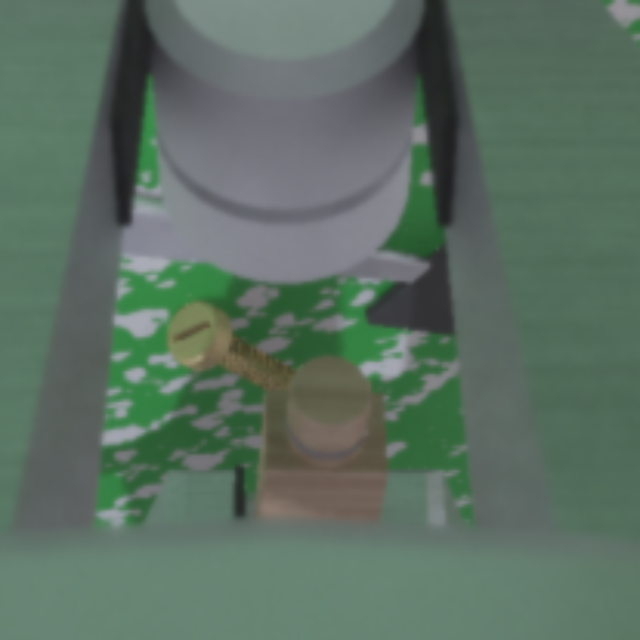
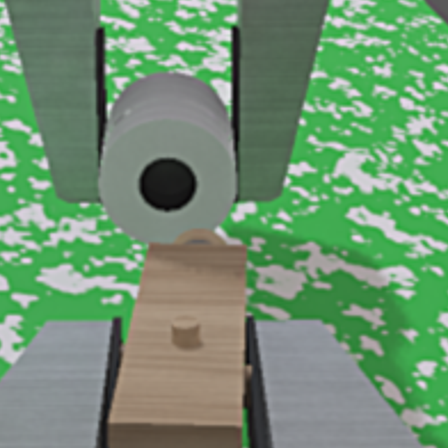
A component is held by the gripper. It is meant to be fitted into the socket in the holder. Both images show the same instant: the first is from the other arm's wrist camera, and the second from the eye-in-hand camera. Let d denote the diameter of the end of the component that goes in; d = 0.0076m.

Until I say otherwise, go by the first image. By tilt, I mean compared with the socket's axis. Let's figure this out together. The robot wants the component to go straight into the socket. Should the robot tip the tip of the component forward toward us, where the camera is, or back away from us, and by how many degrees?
Forward toward us, 4 degrees.

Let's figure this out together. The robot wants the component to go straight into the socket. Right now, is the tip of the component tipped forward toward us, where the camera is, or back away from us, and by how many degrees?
Back away from us, 4 degrees.

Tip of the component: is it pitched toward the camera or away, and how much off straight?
Away, 4°

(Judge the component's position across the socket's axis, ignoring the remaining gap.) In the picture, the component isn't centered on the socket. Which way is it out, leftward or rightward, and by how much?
Rightward, 4.4 mm

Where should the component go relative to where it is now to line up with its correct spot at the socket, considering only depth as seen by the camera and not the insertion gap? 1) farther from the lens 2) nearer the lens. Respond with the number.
1

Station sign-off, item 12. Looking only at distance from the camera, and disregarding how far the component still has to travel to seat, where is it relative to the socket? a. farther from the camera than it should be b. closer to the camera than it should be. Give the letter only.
b

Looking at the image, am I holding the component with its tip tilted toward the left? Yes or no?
No

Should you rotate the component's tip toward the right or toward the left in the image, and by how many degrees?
Toward the left, 3°

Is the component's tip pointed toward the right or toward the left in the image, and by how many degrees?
Toward the right, 3°
